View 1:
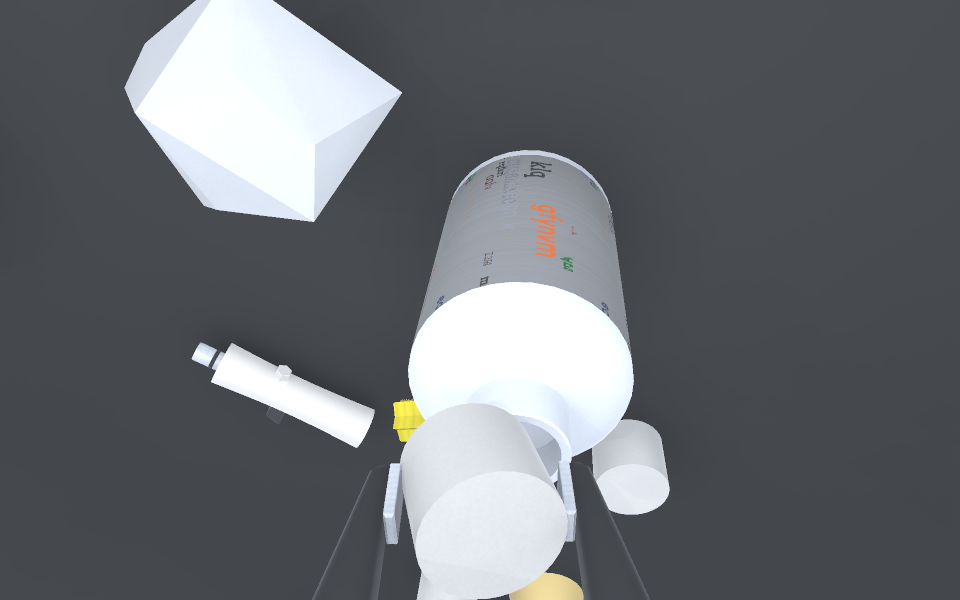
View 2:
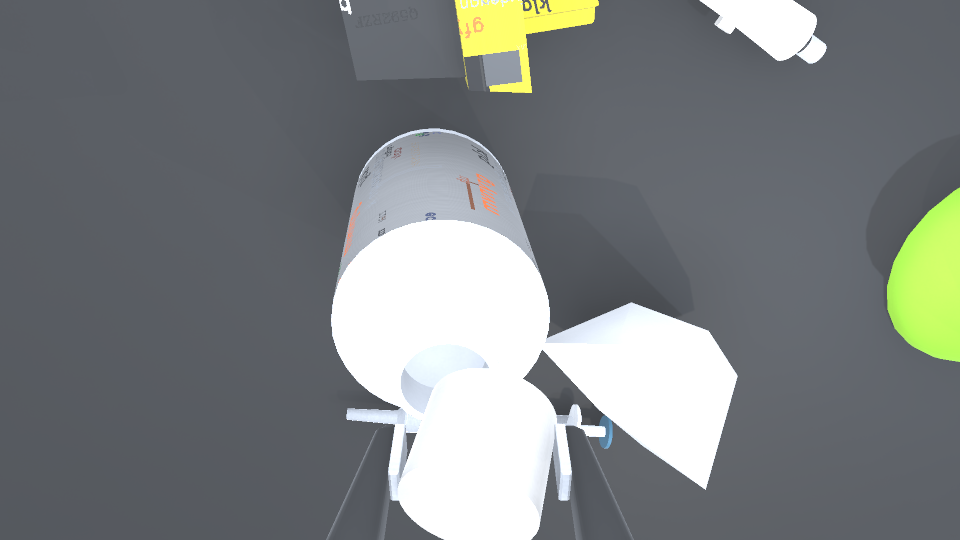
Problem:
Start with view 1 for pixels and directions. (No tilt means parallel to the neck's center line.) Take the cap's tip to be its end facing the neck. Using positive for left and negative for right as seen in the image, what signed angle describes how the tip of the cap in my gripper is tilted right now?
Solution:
17°

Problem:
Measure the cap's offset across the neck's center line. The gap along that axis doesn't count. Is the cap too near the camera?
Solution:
Yes

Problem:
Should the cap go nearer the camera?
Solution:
No

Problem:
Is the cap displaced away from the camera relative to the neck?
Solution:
No

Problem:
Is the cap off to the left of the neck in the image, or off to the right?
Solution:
It's off to the left.

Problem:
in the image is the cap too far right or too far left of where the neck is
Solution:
too far left

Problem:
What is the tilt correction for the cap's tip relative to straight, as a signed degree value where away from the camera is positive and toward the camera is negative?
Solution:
-13°

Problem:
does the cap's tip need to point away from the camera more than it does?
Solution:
no

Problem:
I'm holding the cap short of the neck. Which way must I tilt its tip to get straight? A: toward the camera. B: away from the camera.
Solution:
A
